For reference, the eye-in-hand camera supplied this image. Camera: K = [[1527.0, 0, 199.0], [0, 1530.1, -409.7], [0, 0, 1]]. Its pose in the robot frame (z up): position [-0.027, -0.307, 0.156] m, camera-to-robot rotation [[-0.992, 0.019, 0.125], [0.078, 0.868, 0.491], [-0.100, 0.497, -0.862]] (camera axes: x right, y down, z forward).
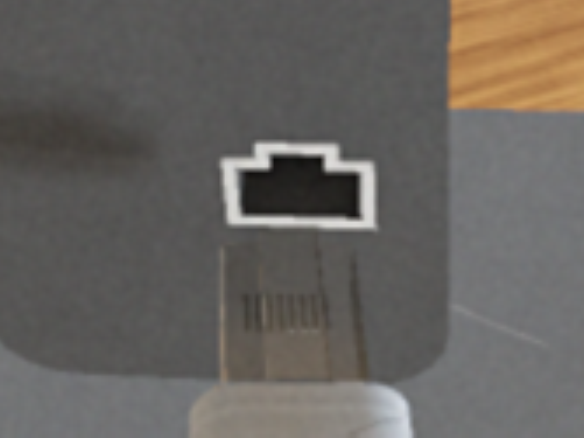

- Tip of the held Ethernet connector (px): [285, 265]
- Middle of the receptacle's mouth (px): [299, 193]
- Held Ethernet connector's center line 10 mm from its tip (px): [293, 368]
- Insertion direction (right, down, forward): [0.10, -0.50, 0.86]
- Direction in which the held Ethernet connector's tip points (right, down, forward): [-0.01, -0.47, 0.88]
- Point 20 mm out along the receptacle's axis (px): [289, 391]
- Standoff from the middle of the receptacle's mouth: 10.8 mm
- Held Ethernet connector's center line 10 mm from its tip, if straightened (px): [279, 370]
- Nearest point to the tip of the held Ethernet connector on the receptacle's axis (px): [294, 294]
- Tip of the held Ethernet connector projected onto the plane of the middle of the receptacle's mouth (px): [291, 165]

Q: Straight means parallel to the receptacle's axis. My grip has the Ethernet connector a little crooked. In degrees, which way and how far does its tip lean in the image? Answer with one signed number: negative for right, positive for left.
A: 6°

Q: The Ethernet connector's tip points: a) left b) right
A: a

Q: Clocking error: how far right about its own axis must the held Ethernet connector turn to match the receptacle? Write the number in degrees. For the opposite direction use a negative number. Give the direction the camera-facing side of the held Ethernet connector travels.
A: -5

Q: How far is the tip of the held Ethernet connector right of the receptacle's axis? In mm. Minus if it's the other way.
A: -0.9

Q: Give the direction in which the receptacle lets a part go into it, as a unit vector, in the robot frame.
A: [0.00, 0.00, -1.00]

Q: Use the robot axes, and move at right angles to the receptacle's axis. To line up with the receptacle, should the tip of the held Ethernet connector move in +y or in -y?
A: +y

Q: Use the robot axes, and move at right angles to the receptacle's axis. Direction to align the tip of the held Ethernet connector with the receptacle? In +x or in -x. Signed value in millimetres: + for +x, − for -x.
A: -0.5

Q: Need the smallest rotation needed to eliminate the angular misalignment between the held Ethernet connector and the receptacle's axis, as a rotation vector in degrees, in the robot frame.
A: [-2, 7, 0]

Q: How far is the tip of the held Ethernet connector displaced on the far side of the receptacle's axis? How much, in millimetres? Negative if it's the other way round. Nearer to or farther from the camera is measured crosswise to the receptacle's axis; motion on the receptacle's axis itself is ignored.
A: -3.9

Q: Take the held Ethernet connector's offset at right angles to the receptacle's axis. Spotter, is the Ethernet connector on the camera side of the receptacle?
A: Yes

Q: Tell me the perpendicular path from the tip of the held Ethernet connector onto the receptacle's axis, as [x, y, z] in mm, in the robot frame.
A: [-0.5, 4.0, 0.0]
